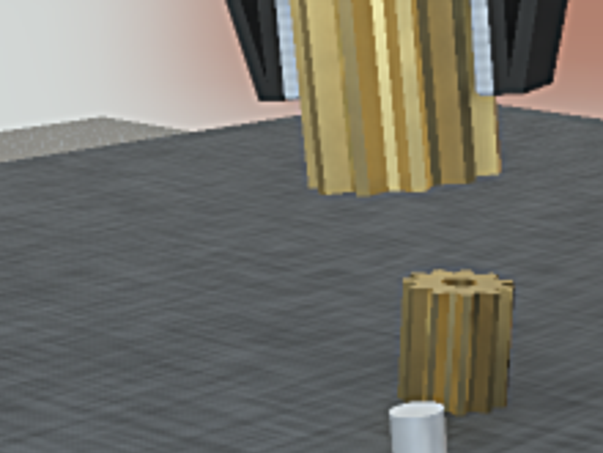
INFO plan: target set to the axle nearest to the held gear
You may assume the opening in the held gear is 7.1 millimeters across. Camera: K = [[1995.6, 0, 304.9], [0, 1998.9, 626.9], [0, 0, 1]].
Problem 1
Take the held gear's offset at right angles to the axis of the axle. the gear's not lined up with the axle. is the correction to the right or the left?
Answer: to the left
